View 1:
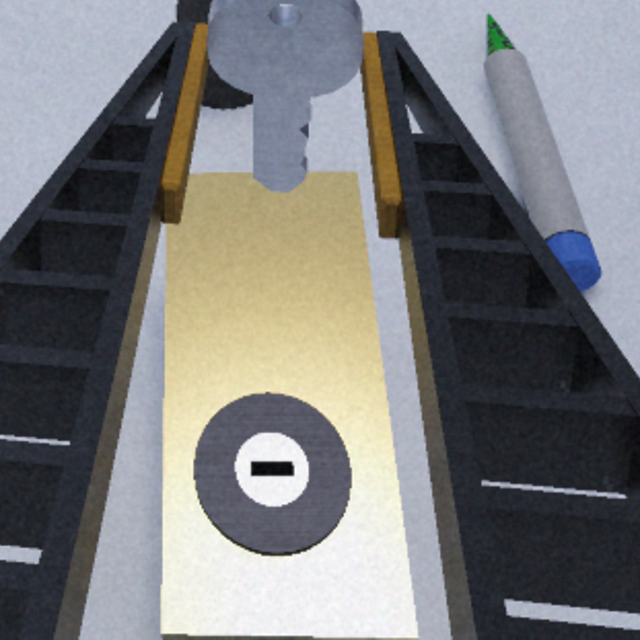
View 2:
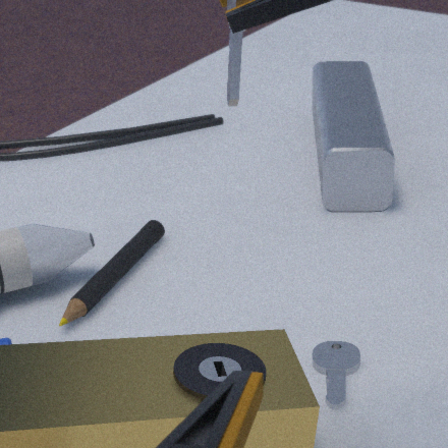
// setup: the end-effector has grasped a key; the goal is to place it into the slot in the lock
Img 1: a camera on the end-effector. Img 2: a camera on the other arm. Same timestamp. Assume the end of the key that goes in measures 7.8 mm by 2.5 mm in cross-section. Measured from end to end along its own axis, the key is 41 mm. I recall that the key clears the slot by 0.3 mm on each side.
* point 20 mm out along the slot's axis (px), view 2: x=224, y=316

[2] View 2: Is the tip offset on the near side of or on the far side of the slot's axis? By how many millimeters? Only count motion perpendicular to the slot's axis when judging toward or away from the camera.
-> 0.5 mm to the near side
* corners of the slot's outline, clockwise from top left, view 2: x=213, y=361, x=222, y=361, x=227, y=376, x=218, y=376
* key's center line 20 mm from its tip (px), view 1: x=283, y=93
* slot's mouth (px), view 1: x=272, y=468
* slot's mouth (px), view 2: x=220, y=368
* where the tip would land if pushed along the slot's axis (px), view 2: x=212, y=369
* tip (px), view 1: x=280, y=185
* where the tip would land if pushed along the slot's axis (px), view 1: x=271, y=455
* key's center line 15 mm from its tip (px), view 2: x=235, y=51
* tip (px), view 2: x=232, y=104

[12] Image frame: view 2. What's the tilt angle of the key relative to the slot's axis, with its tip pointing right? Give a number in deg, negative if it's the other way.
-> +1

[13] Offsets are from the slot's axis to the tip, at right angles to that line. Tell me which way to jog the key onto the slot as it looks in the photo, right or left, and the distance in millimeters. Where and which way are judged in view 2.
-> Right, 2.5 millimeters
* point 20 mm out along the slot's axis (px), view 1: x=273, y=421
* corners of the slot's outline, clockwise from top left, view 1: x=249, y=460, x=293, y=460, x=294, y=476, x=250, y=476
